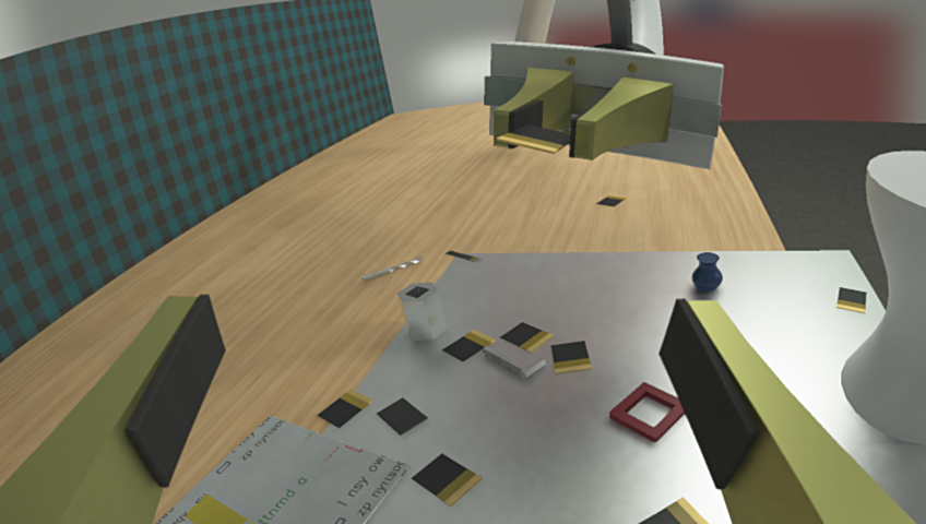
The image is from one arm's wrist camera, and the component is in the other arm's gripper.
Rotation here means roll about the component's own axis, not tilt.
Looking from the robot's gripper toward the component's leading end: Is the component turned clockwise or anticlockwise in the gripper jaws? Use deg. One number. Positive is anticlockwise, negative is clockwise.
5
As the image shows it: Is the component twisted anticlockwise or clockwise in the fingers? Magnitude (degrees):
5° clockwise
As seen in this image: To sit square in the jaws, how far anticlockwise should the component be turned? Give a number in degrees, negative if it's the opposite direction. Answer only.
5
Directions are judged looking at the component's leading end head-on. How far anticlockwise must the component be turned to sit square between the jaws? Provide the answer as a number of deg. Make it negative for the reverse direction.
5
